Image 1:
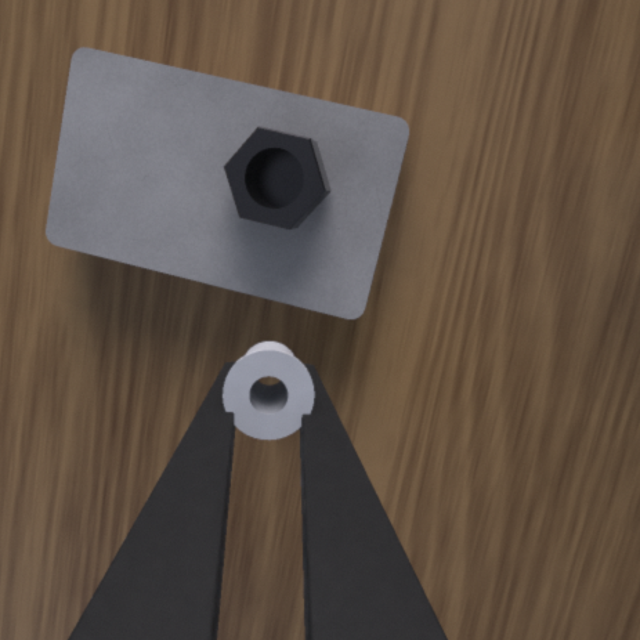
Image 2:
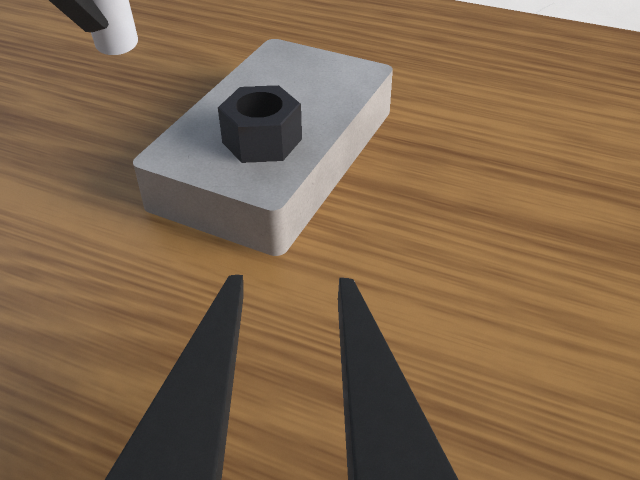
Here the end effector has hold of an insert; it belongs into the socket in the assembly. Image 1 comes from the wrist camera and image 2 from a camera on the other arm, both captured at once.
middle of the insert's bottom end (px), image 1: (269, 369)
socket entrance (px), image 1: (274, 178)
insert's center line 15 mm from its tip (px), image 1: (269, 382)
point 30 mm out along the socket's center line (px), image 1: (247, 174)
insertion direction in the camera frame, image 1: [0.14, -0.18, 0.97]
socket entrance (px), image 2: (259, 104)
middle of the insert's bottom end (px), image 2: (116, 41)
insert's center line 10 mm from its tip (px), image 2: (108, 12)
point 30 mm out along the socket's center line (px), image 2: (251, 11)
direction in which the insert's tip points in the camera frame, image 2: [-0.01, 0.58, 0.81]
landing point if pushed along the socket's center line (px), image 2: (128, 91)
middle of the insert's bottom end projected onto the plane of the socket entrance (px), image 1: (281, 352)
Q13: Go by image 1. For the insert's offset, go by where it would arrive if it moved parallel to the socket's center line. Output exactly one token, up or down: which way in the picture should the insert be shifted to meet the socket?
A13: up
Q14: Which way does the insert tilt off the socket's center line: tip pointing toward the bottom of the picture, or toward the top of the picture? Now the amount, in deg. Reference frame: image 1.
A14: 4° down
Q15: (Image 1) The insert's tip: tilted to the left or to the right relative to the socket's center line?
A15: left
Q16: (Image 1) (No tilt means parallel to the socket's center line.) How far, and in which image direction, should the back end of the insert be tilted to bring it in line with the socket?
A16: 10° to the left
